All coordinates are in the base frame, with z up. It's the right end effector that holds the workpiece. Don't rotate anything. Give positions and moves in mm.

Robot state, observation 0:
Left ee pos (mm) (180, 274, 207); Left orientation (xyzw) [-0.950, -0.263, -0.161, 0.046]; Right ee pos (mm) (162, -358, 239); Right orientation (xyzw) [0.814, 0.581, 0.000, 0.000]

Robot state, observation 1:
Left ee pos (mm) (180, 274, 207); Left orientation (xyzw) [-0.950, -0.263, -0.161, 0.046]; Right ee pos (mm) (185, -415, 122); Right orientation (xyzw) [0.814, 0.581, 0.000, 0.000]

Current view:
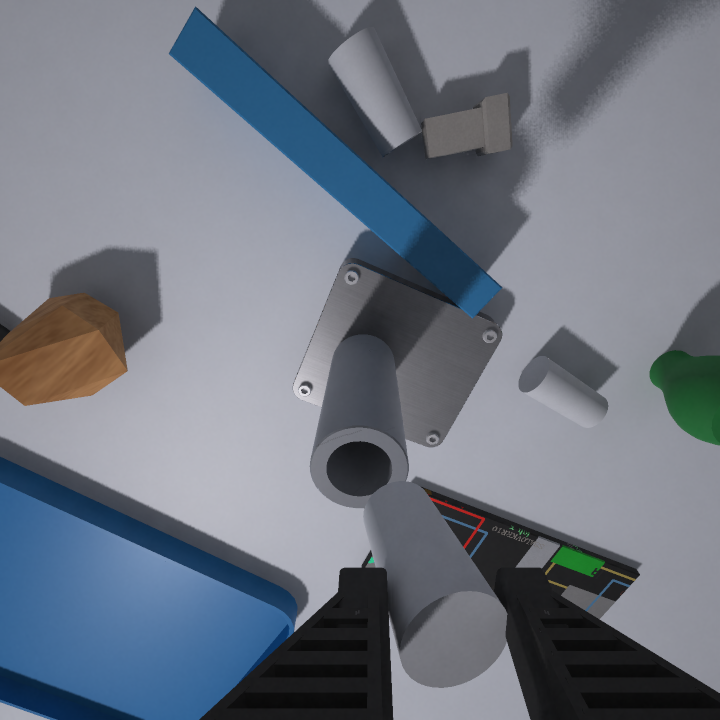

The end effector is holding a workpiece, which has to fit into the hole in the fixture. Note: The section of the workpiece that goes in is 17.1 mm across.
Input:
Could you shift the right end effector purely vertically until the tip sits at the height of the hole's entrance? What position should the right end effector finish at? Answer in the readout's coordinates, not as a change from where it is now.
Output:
(185, -415, 106)
